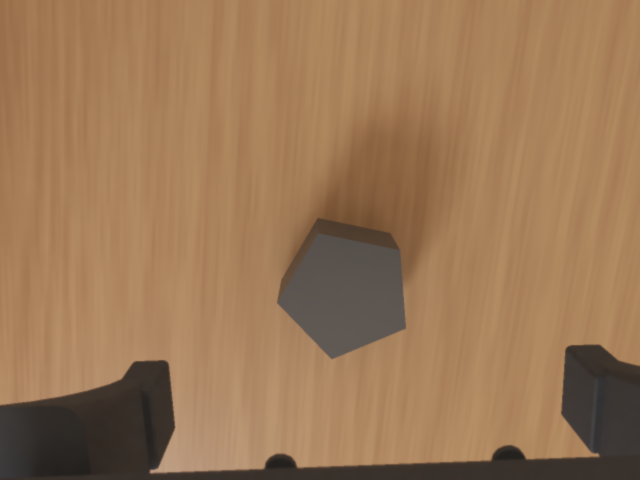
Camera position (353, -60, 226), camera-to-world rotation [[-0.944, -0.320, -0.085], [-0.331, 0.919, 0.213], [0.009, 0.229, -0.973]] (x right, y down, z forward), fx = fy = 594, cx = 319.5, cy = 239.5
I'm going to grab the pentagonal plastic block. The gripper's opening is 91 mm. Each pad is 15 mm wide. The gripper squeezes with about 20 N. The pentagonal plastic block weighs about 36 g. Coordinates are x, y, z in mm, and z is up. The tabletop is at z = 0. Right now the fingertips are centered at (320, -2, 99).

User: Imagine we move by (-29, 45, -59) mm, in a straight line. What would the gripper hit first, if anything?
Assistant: Nothing

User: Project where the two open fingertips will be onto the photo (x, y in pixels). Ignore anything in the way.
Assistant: (255, 449) and (514, 439)

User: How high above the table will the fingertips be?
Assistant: 40 mm
